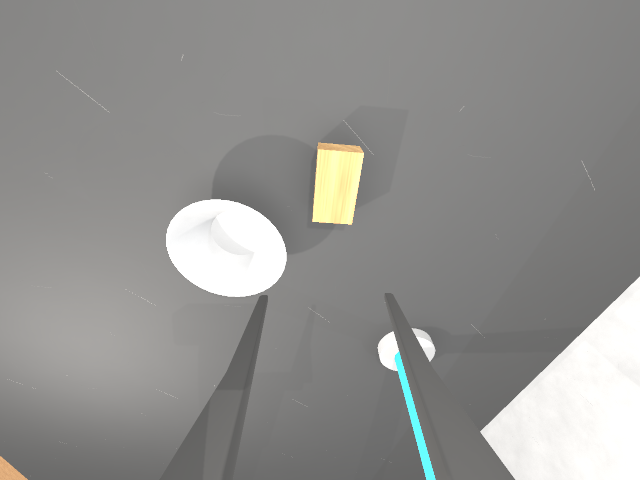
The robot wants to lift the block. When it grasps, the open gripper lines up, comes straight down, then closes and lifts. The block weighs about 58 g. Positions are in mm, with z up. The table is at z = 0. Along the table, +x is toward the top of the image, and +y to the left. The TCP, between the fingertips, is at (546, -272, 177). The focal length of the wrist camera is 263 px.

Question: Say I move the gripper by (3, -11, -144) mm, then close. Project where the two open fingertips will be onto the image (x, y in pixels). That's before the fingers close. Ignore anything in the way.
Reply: (300, 191) and (363, 190)

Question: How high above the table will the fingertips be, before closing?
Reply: 33 mm

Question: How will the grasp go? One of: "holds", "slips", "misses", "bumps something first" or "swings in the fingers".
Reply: misses
